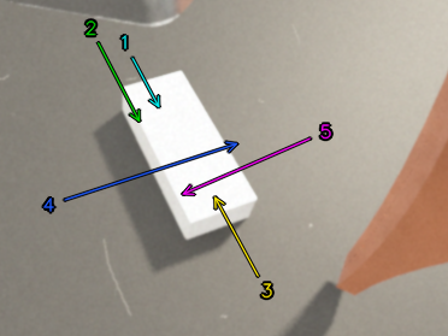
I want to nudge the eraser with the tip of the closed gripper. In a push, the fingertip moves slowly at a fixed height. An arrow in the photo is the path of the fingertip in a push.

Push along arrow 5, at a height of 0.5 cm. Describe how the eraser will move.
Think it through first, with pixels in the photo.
The push goes from (310, 138) to (183, 193).
In the photo, it goes mostly left.
The center of mass is at (183, 150).
The push's line passes below the center of mass.
Pushing left, below the center of mass, turns it clockwise.
Answer: It slides, and turns clockwise by about 40° (seen from above).
